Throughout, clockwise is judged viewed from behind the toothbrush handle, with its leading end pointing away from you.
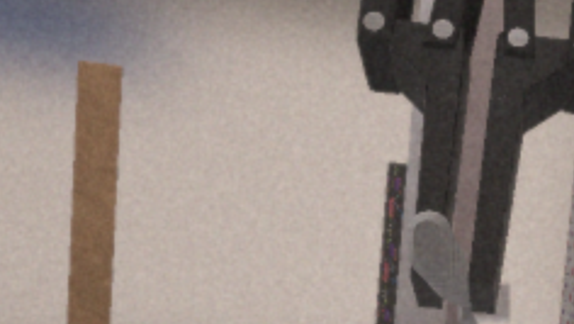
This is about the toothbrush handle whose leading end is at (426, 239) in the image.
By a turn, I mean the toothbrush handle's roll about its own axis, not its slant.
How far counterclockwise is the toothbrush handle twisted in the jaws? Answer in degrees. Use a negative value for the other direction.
-4.1
